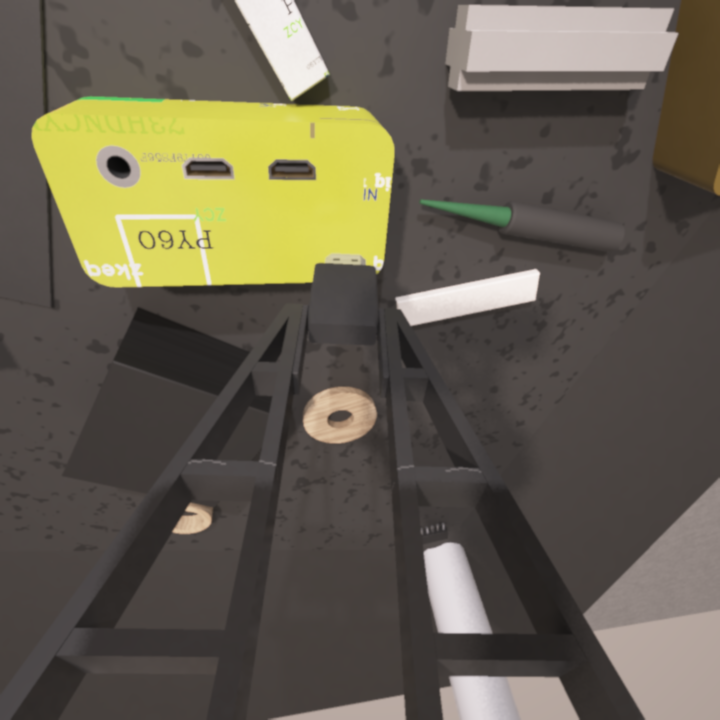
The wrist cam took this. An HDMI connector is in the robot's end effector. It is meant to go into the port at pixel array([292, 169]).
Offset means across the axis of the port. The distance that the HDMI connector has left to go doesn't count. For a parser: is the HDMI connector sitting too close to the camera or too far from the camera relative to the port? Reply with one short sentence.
It is too far from the camera.

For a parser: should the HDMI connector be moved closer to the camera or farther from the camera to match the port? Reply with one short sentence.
It should be moved closer to the camera.

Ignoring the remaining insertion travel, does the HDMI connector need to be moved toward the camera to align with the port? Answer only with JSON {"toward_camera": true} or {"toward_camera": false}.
{"toward_camera": true}

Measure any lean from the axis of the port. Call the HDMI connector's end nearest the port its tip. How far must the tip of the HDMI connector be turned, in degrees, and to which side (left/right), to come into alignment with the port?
9 degrees, left

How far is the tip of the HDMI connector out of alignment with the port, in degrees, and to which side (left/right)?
9 degrees, right

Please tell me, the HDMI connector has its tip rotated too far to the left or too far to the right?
Too far to the right.

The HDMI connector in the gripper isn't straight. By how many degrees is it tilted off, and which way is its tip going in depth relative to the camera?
2°, tip toward the camera

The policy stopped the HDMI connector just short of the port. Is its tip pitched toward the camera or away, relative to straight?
Its tip is pitched toward the camera.

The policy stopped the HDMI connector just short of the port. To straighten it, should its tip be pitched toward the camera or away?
Its tip should be pitched away from the camera.

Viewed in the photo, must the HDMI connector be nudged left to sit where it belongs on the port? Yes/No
Yes

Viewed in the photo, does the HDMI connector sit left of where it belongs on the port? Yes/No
No
